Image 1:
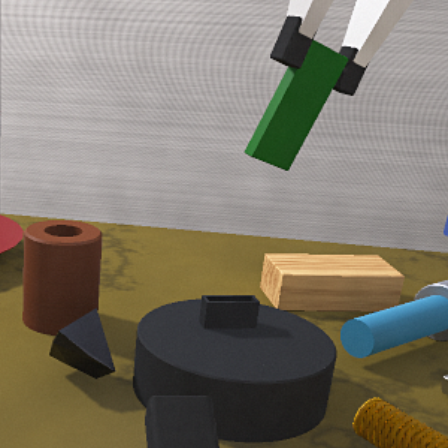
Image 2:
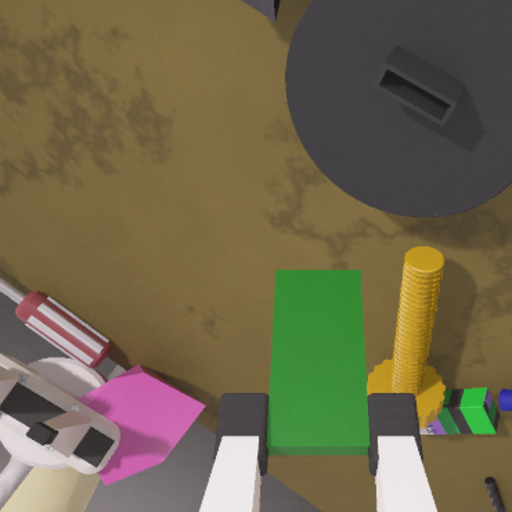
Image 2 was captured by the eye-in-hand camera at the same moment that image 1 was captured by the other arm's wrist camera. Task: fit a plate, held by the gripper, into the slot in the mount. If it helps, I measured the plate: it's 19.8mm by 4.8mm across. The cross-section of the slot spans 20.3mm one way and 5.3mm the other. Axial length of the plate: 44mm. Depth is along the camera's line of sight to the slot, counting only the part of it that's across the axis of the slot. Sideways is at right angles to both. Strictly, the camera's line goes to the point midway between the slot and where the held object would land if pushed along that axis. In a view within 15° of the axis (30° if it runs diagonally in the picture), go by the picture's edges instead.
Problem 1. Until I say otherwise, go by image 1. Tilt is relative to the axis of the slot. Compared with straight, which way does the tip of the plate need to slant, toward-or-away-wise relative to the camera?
Away from the camera

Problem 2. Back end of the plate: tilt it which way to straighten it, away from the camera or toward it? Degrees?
Toward the camera, 8°

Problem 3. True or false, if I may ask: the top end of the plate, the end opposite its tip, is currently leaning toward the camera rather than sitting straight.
False

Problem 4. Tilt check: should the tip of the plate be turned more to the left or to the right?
right

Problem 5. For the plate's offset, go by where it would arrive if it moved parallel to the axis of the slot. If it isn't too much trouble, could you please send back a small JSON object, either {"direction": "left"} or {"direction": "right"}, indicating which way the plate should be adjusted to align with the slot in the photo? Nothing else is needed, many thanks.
{"direction": "left"}

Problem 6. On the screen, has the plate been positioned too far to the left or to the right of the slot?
It has been positioned too far to the right.

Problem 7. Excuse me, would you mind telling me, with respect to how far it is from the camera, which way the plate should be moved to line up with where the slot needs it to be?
Farther from the camera
